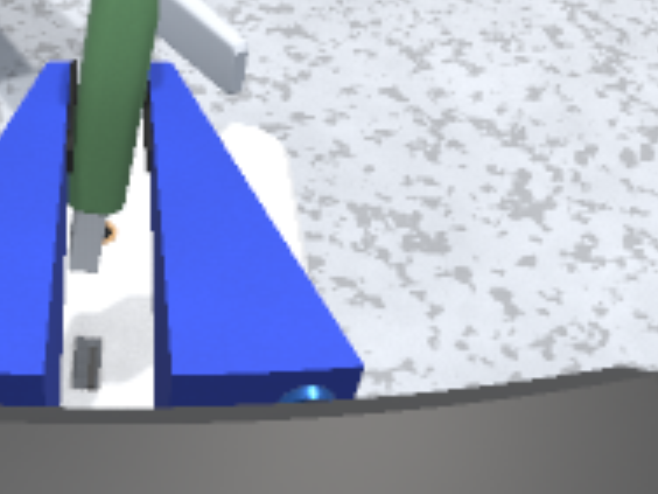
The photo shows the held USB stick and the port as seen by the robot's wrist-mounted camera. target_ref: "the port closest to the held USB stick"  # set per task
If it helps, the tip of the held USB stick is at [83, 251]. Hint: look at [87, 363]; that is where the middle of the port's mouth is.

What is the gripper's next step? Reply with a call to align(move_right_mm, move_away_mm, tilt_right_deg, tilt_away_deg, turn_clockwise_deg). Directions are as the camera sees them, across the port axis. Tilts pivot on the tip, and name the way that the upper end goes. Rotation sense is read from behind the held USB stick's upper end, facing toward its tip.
align(1.7, -0.4, -5, -9, 2)
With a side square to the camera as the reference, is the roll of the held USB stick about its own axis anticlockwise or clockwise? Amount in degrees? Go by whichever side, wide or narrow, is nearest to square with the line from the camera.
5 degrees anticlockwise
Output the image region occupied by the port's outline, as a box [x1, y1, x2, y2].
[70, 336, 102, 390]
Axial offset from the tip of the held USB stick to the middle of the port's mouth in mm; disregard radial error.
27.6 mm
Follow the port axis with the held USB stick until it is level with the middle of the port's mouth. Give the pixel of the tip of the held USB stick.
[77, 361]
